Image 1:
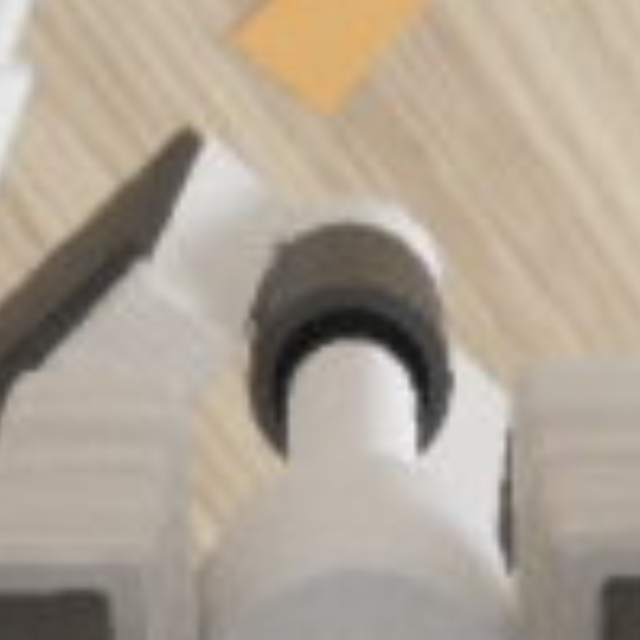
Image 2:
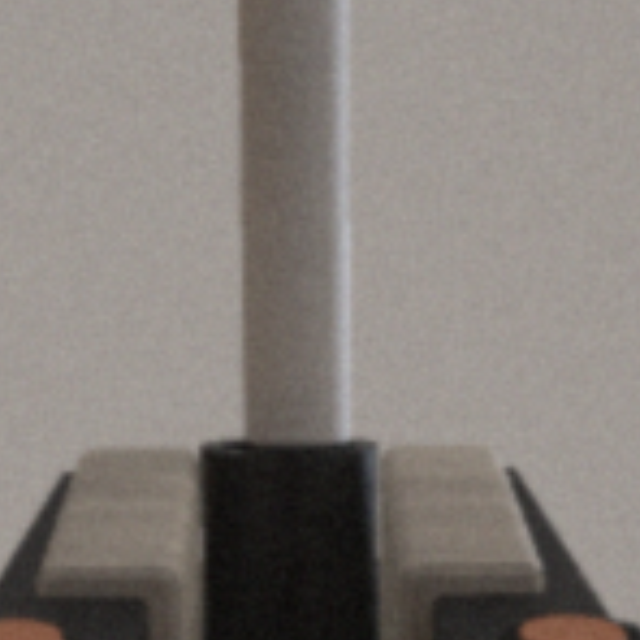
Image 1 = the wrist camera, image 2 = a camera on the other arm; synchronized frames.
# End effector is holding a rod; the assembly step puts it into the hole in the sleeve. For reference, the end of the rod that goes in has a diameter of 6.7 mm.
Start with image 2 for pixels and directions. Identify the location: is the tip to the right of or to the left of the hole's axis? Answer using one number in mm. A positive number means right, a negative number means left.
1
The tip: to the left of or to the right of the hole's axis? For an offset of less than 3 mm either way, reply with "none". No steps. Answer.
none
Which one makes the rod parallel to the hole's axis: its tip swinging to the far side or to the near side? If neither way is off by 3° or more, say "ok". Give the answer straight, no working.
ok
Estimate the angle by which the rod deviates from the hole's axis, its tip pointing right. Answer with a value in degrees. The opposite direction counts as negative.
0
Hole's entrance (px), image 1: [350, 384]
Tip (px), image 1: [350, 399]
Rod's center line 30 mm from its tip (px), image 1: [354, 564]
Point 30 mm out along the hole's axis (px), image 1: [354, 548]
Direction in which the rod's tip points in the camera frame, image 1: [-0.01, -0.23, 0.97]
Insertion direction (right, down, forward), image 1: [-0.01, -0.23, 0.97]
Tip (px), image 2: [297, 443]
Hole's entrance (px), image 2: [288, 445]
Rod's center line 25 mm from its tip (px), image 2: [293, 38]
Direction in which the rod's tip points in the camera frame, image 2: [0.01, 0.99, 0.10]
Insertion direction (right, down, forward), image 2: [0.01, 0.99, 0.10]
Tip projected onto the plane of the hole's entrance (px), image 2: [297, 445]
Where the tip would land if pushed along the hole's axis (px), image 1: [350, 398]
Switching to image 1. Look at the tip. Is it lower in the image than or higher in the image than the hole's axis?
Lower
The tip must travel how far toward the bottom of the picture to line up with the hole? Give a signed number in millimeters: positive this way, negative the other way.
-1
